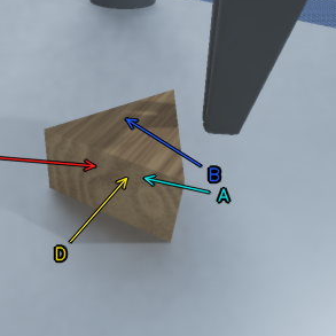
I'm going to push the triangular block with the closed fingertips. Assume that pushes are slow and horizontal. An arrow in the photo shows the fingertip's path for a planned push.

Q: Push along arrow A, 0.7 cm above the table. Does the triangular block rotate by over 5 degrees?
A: No
